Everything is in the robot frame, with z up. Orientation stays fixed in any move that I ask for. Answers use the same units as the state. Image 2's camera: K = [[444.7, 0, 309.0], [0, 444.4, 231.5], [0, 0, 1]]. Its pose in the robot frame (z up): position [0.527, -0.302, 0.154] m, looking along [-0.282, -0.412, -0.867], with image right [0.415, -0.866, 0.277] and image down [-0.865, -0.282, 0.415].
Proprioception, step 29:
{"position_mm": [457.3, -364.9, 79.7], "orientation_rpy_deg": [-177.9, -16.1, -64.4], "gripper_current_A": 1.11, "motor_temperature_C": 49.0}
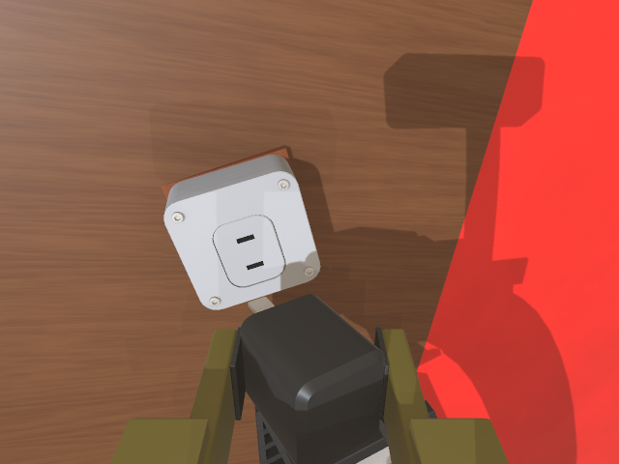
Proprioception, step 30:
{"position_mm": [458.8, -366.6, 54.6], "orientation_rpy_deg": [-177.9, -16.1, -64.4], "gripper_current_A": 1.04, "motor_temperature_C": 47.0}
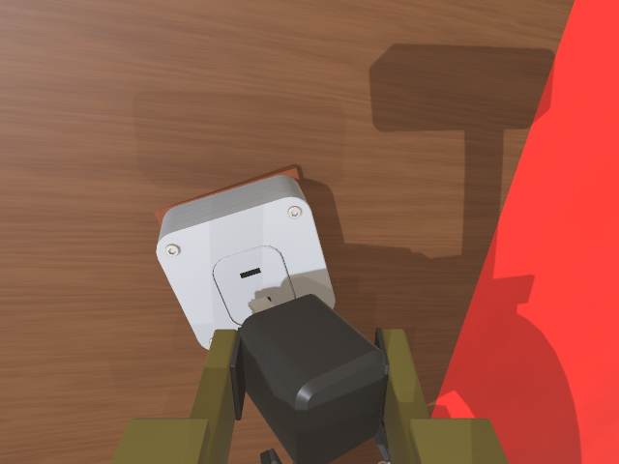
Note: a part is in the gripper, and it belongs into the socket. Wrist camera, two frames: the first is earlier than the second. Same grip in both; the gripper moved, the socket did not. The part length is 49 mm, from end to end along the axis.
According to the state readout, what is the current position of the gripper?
[458.8, -366.6, 54.6]
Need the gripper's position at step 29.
[457.3, -364.9, 79.7]
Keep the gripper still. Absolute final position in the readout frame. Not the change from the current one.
[458.8, -366.6, 54.6]
